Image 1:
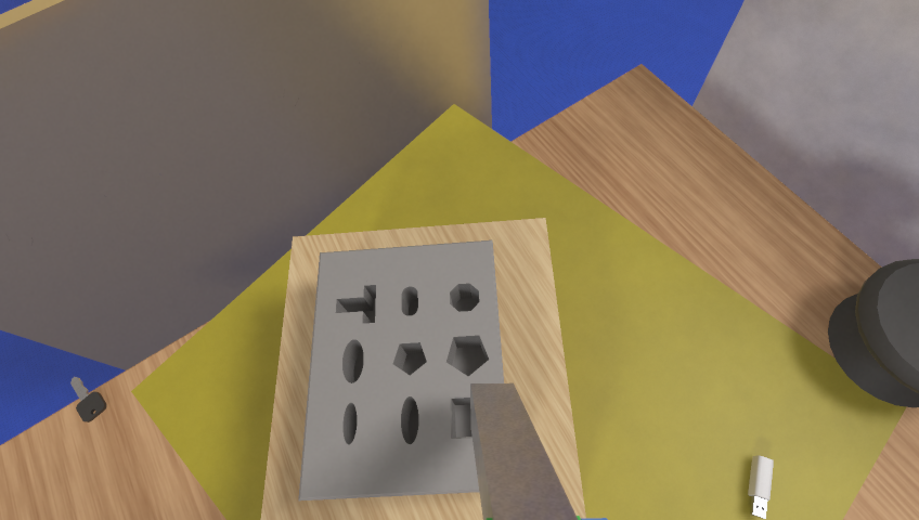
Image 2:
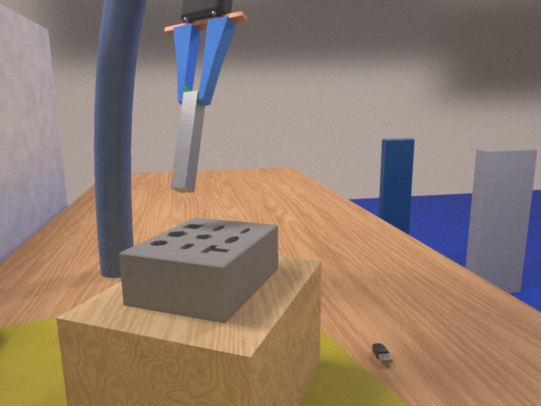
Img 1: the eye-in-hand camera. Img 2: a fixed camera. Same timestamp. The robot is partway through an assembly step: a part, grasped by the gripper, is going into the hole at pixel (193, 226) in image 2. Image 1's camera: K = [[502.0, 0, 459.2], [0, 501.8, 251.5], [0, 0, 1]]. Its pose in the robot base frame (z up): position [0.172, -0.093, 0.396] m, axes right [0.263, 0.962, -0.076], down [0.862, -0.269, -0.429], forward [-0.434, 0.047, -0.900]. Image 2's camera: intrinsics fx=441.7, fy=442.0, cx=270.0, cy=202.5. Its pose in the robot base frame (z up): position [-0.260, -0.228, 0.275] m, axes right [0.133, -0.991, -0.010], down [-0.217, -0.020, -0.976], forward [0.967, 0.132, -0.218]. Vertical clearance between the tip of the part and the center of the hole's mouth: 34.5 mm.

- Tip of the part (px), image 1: x=492, y=404
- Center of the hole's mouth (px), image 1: x=470, y=416
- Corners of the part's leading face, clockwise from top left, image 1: x=470, y=383, x=513, y=383, x=513, y=425, x=470, y=426
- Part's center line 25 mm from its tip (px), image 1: x=498, y=429
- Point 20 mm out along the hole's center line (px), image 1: x=467, y=410
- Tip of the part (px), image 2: x=182, y=190
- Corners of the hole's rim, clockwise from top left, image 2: x=180, y=227, x=190, y=223, x=205, y=224, x=196, y=229
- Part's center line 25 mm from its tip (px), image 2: x=185, y=165
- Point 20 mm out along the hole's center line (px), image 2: x=192, y=205
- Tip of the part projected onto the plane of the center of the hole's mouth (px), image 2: x=184, y=224
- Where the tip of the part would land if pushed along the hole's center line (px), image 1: x=493, y=416

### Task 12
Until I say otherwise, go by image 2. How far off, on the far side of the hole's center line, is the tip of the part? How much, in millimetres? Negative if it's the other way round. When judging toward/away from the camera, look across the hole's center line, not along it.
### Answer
6

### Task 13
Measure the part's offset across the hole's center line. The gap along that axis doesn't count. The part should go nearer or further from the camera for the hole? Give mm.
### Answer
Nearer, 6 mm.

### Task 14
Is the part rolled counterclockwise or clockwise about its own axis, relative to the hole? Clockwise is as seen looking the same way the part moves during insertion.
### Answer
Clockwise

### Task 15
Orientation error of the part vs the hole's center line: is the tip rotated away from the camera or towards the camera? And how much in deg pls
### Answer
26° towards

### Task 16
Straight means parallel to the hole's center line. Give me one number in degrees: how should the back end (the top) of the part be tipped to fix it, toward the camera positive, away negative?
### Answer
+26°

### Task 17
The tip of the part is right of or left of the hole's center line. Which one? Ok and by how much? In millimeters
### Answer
8 mm left

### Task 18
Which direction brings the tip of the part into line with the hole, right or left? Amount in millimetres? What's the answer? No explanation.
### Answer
8 mm right

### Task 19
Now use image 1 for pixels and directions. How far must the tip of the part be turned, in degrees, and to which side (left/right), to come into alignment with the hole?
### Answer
5 degrees, right

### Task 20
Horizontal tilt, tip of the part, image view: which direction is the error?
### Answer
Left
